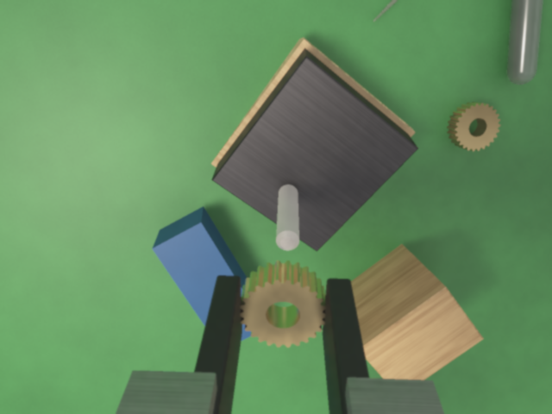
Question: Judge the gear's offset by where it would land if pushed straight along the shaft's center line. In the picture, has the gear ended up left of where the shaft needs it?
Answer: Yes
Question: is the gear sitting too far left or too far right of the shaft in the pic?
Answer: too far left
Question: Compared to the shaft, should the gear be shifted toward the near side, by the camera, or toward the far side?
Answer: Toward the far side, 9.0 mm.
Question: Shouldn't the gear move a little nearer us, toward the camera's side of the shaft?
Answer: No
